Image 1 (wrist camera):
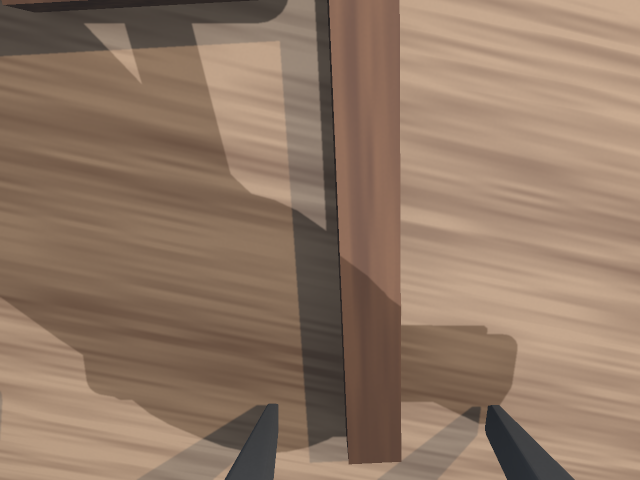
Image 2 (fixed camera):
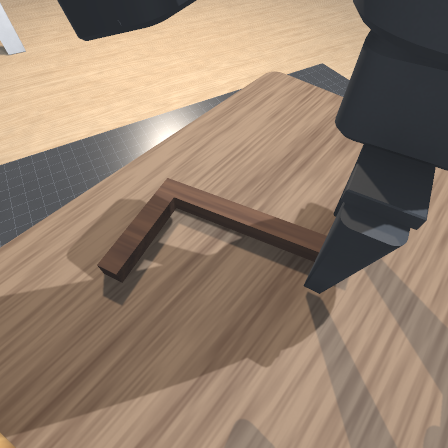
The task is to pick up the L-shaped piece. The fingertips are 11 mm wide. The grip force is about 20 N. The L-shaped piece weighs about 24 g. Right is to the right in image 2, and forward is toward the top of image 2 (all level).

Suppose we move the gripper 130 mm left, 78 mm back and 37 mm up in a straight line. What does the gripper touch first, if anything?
The L-shaped piece
